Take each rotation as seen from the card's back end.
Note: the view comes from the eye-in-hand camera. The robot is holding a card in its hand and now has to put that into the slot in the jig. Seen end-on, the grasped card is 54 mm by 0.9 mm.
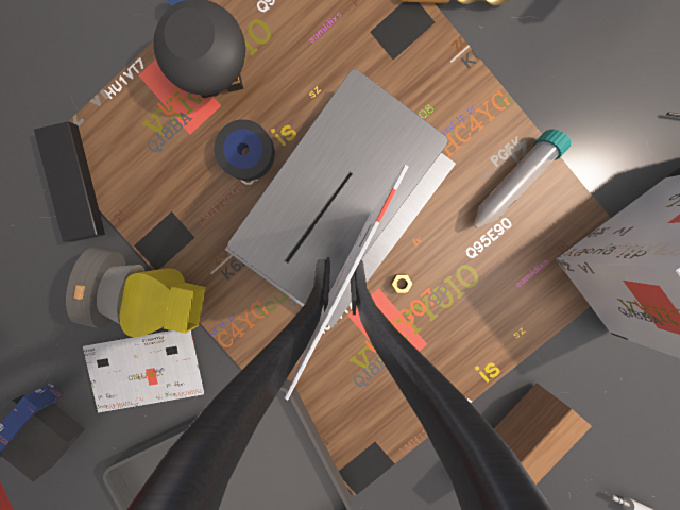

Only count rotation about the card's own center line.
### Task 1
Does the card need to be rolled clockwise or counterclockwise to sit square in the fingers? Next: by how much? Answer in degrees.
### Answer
Counterclockwise, 27.1°
